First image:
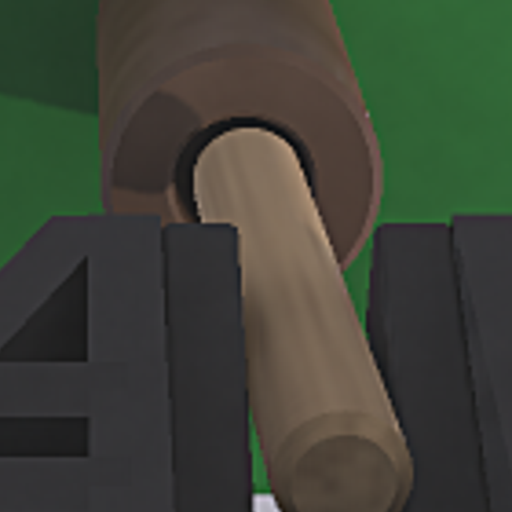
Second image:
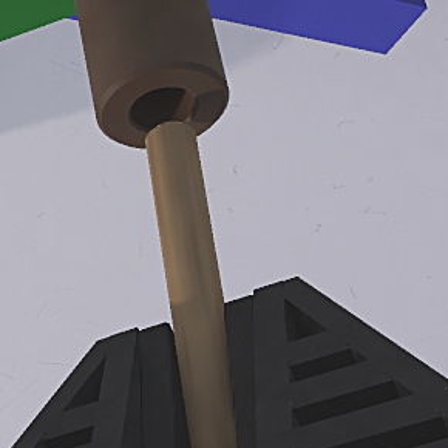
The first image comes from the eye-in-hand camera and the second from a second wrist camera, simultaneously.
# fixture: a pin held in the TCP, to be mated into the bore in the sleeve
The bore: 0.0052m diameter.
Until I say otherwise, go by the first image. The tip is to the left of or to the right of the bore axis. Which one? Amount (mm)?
0.2 mm right
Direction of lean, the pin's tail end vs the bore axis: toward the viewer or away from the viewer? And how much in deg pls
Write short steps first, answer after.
Tip at (246, 176)
20 mm back along its center line: (305, 363)
If it were straight, that would be at (279, 358)
The difference has a component of 10.5 px away from the viewer
At about 30.26 px/mm, that's 10.5 / 30.26 = 0.3 mm
Its tail end leans asin(0.3 / 20) = 1° that way, so its tip points toward the viewer
Answer: 1° away
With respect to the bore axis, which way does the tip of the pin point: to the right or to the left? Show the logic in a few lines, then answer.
Tip at (246, 176)
20 mm back along its center line: (305, 363)
If it were straight, that would be at (279, 358)
The difference has a component of 24.3 px to the right
At about 32.34 px/mm, that's 24.3 / 32.34 = 0.8 mm
Its tail end leans asin(0.8 / 20) = 2° that way, so its tip points to the left
Answer: Left
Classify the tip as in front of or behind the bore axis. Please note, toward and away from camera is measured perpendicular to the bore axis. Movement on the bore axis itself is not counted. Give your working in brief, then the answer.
The first image: tip at (246, 176), bore at (241, 185)
The second image: tip at (169, 132), bore at (163, 110)
Let g be the gap along the axis, d the offset away from the first image's camera, and s the offset to the right in the first image
s ≈ 0.2 mm
In the first image it looks -0.3 mm out along the axis: 0.29 g + 0.96 d = -0.3
In the second image it looks 1.8 mm out along the axis: 0.8 g - 0.55 d + 0.23 s = 1.8
Solving: g = 1.6 mm, d = -0.8 mm
Answer: In front
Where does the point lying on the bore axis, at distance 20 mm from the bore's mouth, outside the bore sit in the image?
(274, 365)
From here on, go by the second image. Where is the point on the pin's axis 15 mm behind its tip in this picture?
(196, 298)
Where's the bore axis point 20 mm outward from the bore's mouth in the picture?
(210, 332)
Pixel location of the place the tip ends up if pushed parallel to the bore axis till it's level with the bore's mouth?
(166, 116)
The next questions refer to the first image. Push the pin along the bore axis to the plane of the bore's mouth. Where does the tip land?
(243, 164)
